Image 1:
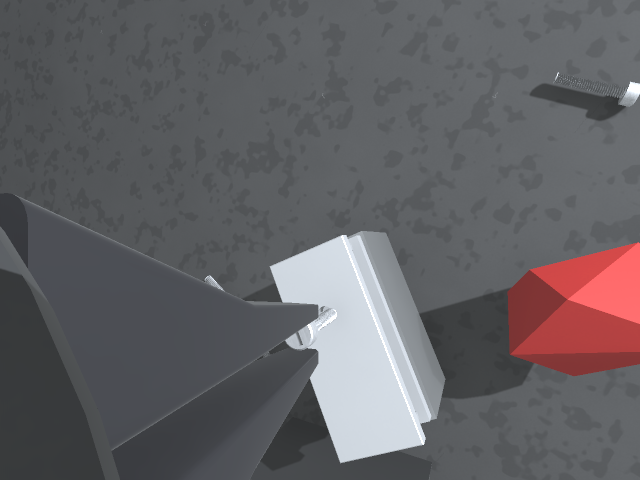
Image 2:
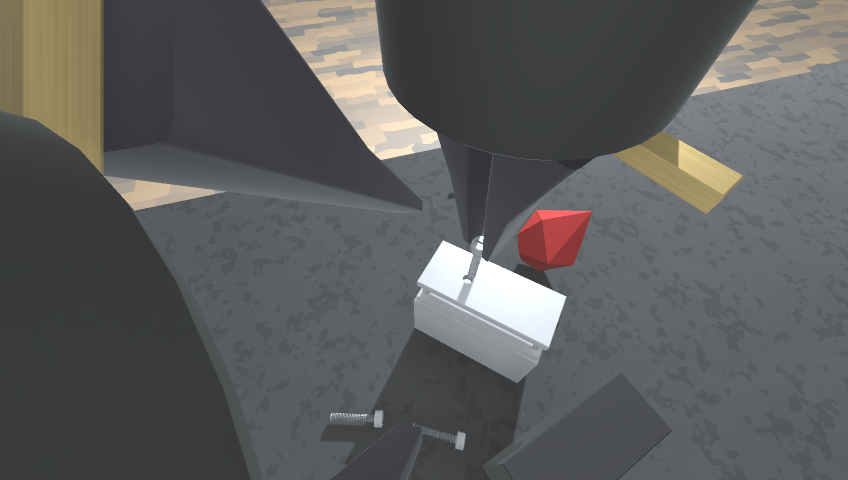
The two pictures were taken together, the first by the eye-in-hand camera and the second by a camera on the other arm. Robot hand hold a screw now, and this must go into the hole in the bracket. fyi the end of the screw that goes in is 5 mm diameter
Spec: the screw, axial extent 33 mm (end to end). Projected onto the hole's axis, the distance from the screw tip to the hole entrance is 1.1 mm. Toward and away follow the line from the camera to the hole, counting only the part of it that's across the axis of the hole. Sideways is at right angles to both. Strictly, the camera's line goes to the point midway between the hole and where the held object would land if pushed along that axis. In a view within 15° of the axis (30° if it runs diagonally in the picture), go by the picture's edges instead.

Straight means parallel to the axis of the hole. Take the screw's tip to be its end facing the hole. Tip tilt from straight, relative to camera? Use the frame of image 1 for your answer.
2° away from the camera.
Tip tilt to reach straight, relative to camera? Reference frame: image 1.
2° toward the camera.
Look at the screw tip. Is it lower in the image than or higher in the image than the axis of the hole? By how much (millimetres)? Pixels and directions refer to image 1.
Lower, 1.3 mm
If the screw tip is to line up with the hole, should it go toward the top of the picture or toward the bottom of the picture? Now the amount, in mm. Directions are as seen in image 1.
Up, 1.3 mm
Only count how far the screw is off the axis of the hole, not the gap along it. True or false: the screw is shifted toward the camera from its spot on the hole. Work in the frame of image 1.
True
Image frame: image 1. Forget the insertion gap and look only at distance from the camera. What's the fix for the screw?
Move it away from the camera.
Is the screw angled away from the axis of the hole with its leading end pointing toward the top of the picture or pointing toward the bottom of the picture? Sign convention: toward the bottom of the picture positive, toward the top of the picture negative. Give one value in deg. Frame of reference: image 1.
-1
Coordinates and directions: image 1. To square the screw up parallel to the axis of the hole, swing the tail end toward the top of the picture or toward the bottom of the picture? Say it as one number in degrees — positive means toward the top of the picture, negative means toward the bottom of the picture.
1
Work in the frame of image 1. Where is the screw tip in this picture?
(331, 314)
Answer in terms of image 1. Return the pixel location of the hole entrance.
(325, 313)
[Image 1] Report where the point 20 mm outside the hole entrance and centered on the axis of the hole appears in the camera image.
(303, 324)
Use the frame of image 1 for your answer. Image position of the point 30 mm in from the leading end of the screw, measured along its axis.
(300, 332)
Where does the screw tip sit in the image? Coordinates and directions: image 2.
(471, 275)
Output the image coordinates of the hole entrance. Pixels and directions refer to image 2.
(467, 279)
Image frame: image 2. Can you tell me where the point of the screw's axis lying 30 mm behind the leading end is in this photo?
(480, 246)
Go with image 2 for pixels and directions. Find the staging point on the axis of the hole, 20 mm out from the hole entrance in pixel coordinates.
(472, 261)
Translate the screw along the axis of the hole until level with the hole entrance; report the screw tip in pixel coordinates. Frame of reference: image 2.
(471, 276)
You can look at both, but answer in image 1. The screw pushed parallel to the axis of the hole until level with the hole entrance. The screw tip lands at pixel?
(332, 314)
